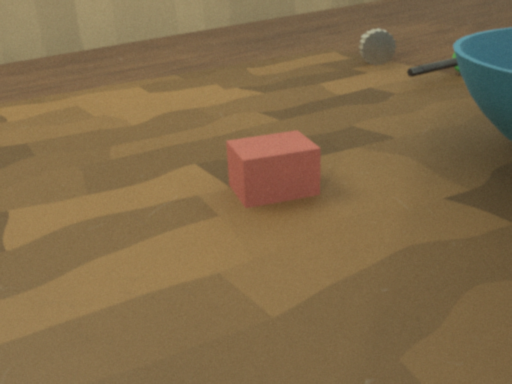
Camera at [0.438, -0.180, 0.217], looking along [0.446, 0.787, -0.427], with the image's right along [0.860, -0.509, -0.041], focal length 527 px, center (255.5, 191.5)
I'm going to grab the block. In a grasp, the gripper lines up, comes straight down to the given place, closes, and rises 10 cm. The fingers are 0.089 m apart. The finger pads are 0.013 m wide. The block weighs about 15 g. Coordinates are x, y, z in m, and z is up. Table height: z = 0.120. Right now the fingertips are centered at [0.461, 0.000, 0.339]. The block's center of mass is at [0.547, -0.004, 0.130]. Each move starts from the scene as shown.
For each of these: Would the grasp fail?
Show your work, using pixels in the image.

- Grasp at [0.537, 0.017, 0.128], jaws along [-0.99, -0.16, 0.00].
Open fingertips: [141, 192] and [300, 138]
Their height above the table: 0.008 m
Way in: clear.
The fingers overlap it by 0.012 m from their tips.
They meet a corner or a slope.
That's too steep for friction to hold.
Answer: Yes

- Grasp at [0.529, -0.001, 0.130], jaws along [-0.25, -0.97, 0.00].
Open fingertips: [211, 142] and [263, 224]
Their height above the table: 0.010 m
Way in: clear.
The fingers overlap it by 0.011 m from their tips.
Width at the pads: 0.024 m
Once gripped, the pads press on it head-on.
Weight: about 15 g
Center of mass: [272, 167], 0.015 m horizontally from the middle of where it's gripped
The pads can hold that.
Answer: No

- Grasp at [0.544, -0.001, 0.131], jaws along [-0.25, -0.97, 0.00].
Open fingertips: [239, 134] and [301, 211]
Their height above the table: 0.011 m
Way in: clear.
The fingers overlap it by 0.010 m from their tips.
Width at the pads: 0.024 m
Once gripped, the pads press on it head-on.
Weight: about 15 g
Center of mass: [272, 167], 0.003 m horizontally from the middle of where it's gripped
The pads can hold that.
Answer: No

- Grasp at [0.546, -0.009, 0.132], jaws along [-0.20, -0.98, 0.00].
Open fingertips: [244, 135] and [323, 213]
Their height above the table: 0.012 m
Way in: clear.
The fingers overlap it by 0.009 m from their tips.
Width at the pads: 0.024 m
Once gripped, the pads press on it head-on.
Weight: about 15 g
Center of mass: [272, 167], 0.000 m horizontally from the middle of where it's gripped
The pads can hold that.
Answer: No

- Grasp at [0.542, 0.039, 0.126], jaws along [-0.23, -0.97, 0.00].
Open fingertips: [199, 124] and [242, 185]
Their height above the table: 0.006 m
Way in: a finger hits the block at [237, 155].
Answer: Yes
